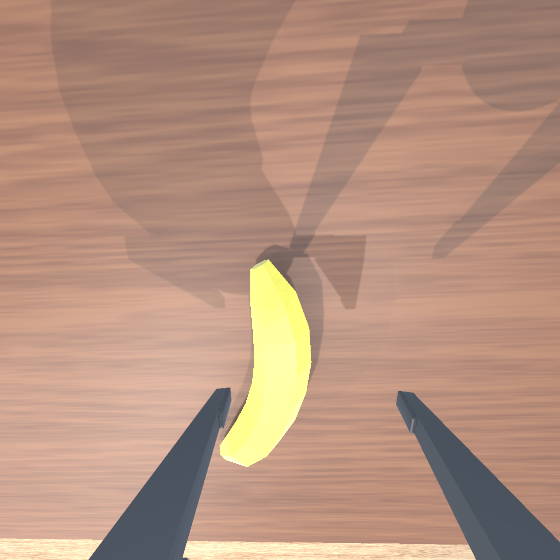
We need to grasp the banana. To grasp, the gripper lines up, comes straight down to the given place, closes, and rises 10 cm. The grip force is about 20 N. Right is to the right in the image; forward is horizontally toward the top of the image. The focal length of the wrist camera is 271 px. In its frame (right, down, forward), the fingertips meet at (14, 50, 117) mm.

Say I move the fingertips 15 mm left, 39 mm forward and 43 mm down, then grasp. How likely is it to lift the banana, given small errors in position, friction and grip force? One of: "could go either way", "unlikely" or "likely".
unlikely
